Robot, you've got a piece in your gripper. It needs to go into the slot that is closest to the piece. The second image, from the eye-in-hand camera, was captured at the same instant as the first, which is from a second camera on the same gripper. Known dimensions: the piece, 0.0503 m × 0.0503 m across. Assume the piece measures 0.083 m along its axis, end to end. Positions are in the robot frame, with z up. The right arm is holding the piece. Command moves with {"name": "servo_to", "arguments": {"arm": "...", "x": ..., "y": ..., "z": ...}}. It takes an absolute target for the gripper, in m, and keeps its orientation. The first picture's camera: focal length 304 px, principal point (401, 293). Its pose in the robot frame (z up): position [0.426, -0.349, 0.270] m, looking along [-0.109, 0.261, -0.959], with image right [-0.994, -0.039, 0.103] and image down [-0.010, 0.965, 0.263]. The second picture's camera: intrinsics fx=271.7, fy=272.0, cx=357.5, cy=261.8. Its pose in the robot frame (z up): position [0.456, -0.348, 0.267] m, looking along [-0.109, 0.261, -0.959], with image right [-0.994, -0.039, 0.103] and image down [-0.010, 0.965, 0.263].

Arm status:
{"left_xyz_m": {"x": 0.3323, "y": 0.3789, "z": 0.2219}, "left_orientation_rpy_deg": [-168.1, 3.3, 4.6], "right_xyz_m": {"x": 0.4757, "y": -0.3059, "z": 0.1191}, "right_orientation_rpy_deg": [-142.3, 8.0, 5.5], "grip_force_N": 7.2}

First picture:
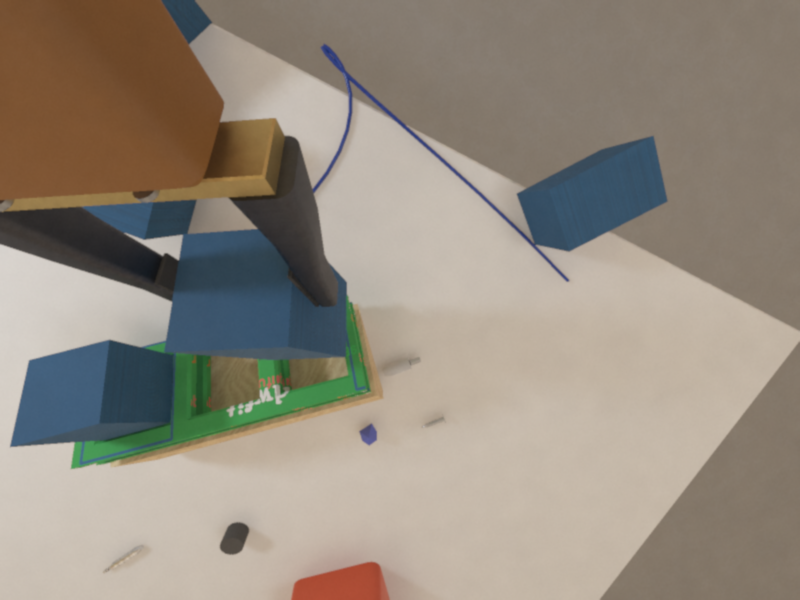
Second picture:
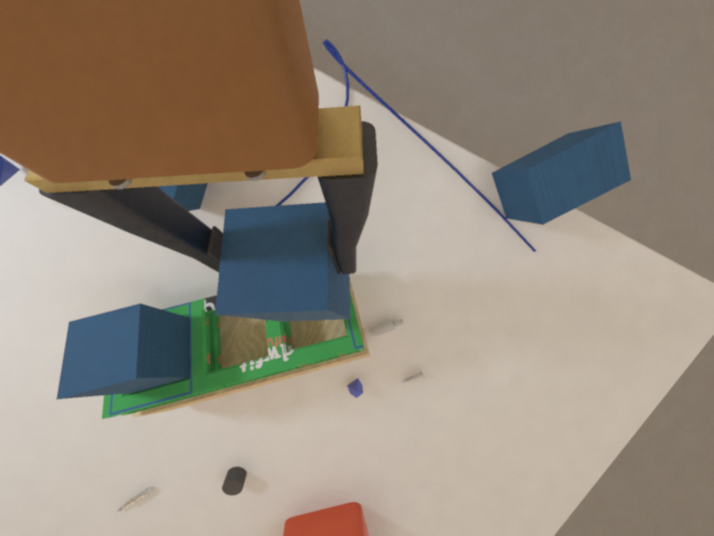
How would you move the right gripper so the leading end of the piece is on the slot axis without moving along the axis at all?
{"name": "servo_to", "arguments": {"arm": "right", "x": 0.4875, "y": -0.2949, "z": 0.1250}}
